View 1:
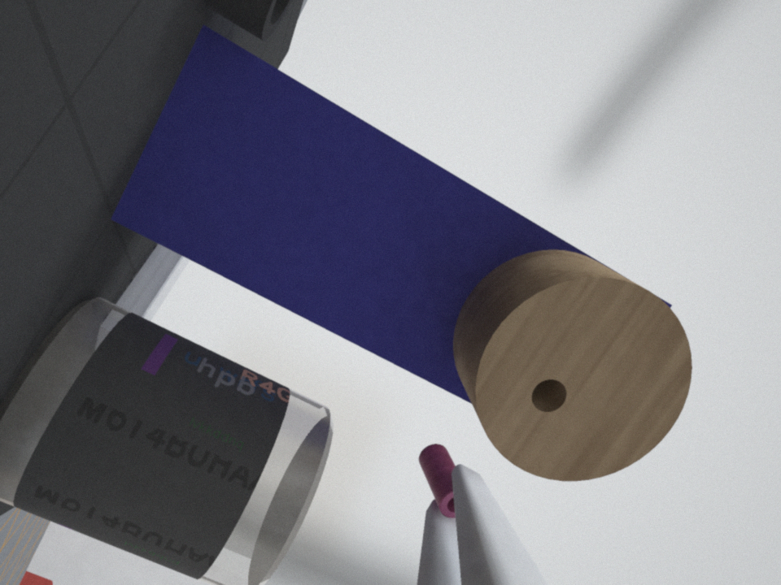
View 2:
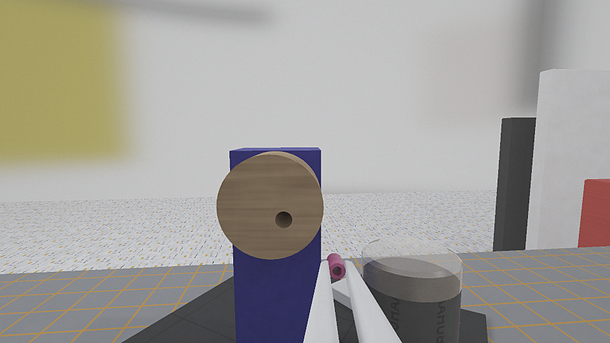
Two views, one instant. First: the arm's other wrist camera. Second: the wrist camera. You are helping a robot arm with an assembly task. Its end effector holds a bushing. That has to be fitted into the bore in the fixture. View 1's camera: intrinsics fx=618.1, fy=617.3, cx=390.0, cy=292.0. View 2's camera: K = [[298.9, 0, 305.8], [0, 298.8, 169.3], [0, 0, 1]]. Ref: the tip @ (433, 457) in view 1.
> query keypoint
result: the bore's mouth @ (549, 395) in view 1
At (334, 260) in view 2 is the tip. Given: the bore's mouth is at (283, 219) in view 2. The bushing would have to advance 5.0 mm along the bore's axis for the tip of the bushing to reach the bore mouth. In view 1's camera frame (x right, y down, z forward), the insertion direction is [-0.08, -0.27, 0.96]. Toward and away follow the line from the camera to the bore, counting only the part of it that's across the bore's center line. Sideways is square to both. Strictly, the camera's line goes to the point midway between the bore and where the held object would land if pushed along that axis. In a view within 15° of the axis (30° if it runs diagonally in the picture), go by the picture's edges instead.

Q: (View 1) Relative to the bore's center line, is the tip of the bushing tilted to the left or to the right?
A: left
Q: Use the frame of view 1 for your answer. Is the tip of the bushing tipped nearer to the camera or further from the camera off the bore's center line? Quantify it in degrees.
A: 7° nearer
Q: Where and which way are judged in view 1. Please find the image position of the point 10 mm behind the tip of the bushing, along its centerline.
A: (448, 487)
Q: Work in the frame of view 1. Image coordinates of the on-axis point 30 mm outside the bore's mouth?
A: (607, 474)
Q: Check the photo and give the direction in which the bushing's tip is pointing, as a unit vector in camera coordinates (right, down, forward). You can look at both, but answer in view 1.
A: [-0.21, -0.33, 0.92]
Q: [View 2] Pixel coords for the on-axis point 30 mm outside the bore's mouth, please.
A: (277, 244)
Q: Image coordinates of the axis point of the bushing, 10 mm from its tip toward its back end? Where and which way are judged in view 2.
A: (336, 267)
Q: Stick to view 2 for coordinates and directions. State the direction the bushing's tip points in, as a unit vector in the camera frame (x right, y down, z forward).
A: [0.01, 0.03, 1.00]
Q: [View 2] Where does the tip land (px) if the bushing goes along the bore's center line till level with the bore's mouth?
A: (332, 255)
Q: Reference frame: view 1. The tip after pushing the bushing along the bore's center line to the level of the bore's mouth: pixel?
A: (430, 444)
